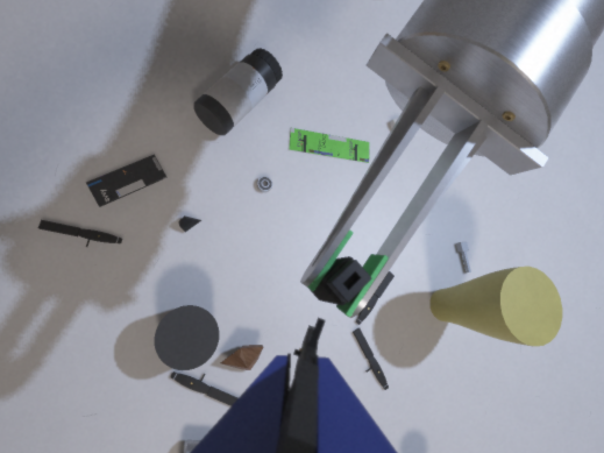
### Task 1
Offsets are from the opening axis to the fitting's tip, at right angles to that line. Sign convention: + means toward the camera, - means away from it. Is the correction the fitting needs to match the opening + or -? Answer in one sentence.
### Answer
The correction is -.
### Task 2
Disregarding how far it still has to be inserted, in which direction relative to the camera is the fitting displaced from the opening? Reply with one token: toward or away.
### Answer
toward
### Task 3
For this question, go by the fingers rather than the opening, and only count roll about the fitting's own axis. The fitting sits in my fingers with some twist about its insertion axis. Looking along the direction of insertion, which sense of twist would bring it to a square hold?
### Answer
Counterclockwise
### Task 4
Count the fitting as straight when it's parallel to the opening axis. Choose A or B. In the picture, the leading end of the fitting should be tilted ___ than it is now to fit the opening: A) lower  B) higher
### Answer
A
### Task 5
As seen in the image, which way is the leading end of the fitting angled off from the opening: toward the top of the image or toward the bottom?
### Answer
top
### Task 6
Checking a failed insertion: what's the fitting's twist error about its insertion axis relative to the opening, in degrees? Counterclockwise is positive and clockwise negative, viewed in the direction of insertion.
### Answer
29°
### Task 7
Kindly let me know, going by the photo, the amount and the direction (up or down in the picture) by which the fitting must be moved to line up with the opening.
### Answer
Up, 21 mm
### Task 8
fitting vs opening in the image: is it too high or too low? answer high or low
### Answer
low
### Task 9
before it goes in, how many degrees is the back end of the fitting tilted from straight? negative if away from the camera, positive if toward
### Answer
+13°
